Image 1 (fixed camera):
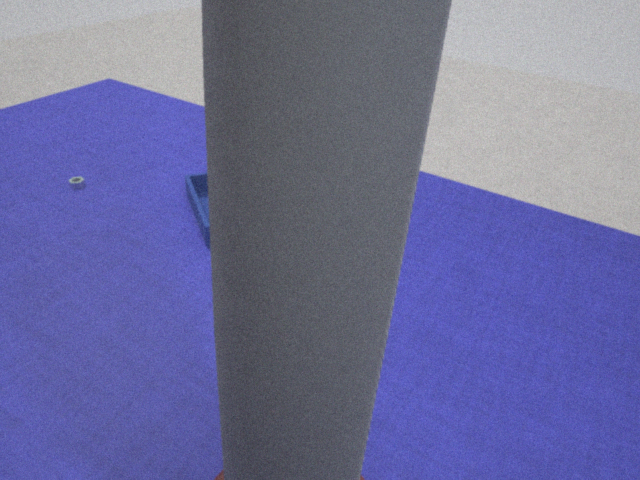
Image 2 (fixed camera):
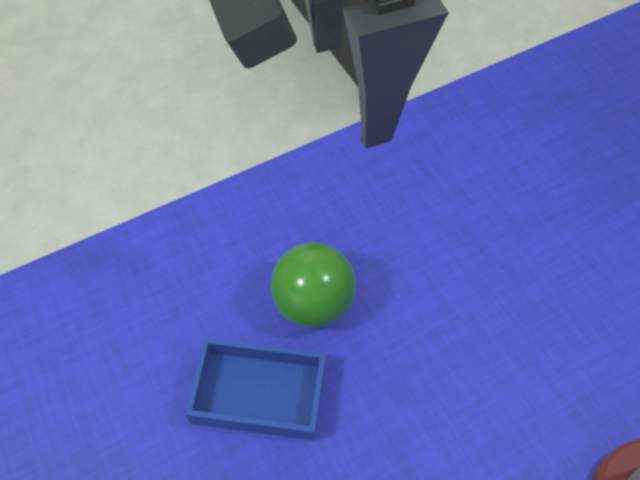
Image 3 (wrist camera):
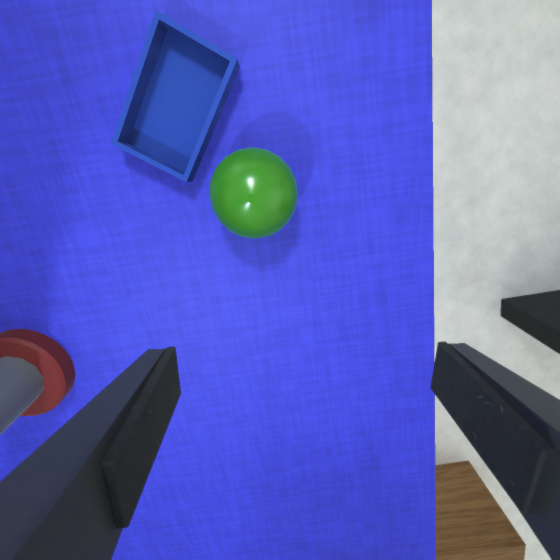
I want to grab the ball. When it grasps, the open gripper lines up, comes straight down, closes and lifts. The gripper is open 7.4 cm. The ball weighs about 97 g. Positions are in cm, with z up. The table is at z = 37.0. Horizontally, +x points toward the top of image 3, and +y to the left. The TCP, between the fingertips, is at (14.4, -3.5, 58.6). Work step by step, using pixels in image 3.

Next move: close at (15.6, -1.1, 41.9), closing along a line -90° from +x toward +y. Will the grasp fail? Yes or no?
Open fingertips: (203, 227) and (301, 227)
Their height above the table: 4.9 cm
Way in: clear.
The fingers overlap it by 1.5 cm from their tips.
They meet a corner or a slope.
That's too steep for friction to hold.
Answer: Yes
